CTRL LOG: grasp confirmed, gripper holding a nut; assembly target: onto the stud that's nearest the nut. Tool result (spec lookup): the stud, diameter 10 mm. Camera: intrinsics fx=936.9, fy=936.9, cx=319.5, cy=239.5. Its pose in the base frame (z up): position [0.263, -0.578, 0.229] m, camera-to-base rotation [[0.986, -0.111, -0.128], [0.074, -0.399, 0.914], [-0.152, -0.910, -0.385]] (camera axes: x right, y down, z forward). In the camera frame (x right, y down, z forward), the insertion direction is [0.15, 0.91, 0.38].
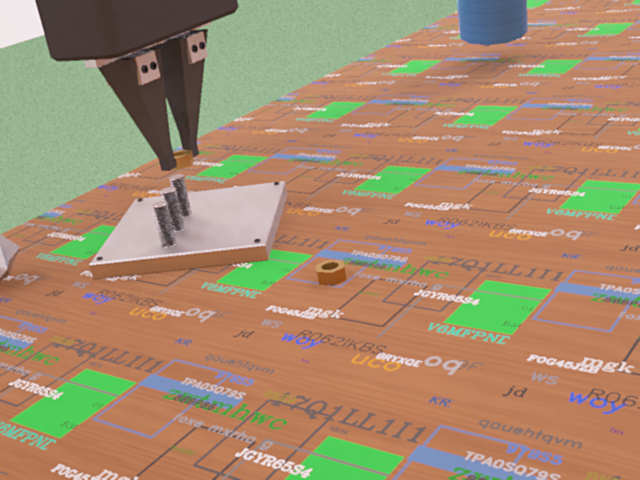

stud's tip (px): [176, 176]
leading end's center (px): [181, 165]
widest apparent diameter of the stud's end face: 14 px
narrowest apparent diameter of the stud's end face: 4 px
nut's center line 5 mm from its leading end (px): [179, 158]
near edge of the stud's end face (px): [176, 178]
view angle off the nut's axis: 73.4°
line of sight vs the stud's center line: 72.8°
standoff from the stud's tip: 0.76 cm
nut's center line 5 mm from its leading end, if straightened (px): [179, 158]
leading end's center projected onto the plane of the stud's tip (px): [183, 176]

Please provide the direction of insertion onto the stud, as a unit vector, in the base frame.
[0.00, 0.00, -1.00]

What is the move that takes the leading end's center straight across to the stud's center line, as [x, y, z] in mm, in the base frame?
[-5.5, 2.1, 0.0]

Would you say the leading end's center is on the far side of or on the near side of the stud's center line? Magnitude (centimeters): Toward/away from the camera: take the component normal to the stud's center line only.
Can't tell exactly from this view: somewhere between 0.60 cm to the near side and 0.40 cm to the far side. A closer look or another angle would help.

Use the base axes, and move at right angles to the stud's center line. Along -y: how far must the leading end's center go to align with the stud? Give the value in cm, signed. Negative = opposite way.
-0.21
